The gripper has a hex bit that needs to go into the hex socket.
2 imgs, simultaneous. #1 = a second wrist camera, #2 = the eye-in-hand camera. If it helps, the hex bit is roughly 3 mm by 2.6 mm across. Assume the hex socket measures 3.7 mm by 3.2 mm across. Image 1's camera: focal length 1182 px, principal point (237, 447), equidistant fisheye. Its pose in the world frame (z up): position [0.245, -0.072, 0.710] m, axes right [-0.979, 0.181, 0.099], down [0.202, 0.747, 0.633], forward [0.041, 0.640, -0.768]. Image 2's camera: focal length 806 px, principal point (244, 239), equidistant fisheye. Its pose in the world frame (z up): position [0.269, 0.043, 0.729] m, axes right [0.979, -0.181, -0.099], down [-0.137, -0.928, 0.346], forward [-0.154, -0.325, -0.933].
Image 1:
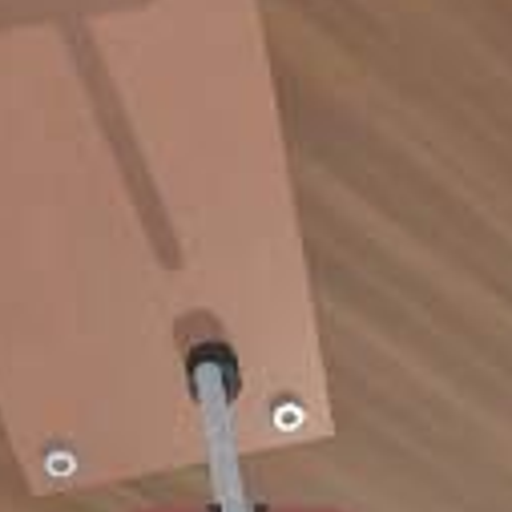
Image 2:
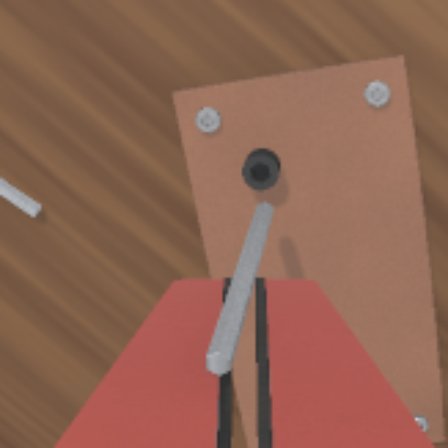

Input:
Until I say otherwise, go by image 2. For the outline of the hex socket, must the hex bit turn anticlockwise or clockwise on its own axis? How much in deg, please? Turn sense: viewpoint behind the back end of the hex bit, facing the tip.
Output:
Can't tell exactly from this view: somewhere between 22° clockwise and 15° anticlockwise. I'd look again from closer, or from another side.

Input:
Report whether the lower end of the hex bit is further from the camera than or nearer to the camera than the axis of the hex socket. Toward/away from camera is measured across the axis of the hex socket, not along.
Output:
further

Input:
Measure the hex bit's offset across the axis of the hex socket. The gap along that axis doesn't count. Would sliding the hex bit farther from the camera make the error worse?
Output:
Yes

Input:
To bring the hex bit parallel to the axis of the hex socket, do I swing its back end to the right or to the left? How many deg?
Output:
right, 1°

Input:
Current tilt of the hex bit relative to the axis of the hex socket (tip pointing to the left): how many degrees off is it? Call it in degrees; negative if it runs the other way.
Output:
-1

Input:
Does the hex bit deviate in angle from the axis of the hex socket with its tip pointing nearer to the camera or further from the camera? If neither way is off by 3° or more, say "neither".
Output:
neither
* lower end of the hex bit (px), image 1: (207, 372)
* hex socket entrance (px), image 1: (214, 385)
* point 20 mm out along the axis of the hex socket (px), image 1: (231, 501)
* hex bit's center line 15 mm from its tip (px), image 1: (222, 459)
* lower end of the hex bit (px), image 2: (264, 209)
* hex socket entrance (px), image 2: (260, 172)
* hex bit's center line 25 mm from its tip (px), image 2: (247, 268)
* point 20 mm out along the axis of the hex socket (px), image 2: (249, 210)
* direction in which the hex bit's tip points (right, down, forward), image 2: [0.12, -0.35, 0.93]
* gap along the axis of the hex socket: 4.2 mm
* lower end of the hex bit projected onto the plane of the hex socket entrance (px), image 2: (266, 201)
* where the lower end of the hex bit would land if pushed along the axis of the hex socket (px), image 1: (204, 350)
